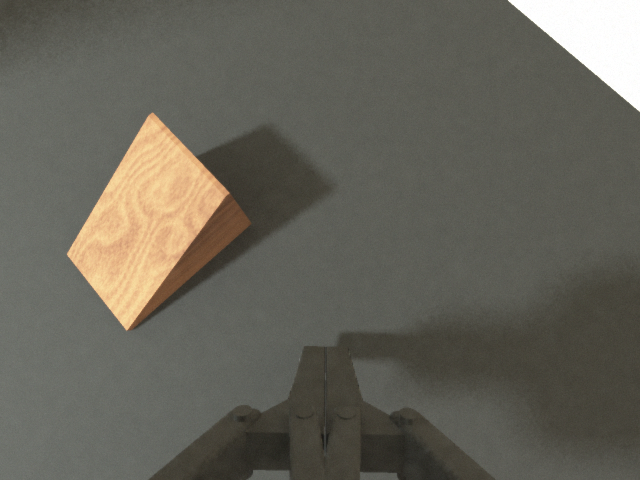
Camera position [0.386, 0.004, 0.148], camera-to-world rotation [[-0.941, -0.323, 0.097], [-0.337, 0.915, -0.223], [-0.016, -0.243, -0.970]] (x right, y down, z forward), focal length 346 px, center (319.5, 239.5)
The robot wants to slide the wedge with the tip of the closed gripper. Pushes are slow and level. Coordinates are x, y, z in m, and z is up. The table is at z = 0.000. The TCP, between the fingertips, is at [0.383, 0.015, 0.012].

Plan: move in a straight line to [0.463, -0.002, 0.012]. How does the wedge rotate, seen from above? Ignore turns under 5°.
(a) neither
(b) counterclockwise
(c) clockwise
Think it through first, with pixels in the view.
The push goes from [325, 358] to [153, 246].
In the view, it goes mostly left.
The center of mass is at [166, 216].
The push's line passes below the center of mass.
Pushing left, below the center of mass, turns it clockwise.
Answer: c
